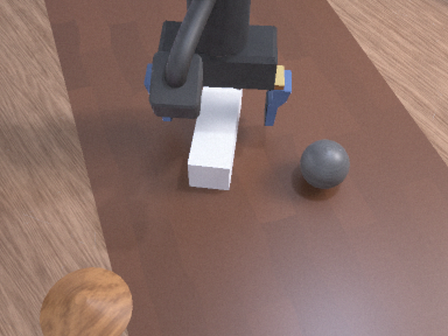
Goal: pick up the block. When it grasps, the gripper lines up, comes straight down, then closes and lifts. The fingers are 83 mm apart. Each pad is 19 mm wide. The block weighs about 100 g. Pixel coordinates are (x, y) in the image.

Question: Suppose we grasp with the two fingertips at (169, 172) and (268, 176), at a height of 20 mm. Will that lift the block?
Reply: Yes.
